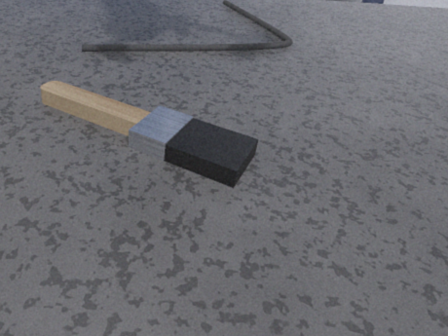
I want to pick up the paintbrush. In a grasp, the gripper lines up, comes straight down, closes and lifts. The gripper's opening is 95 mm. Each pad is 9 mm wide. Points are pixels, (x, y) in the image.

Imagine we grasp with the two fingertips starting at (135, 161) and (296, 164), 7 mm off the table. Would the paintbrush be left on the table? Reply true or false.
true
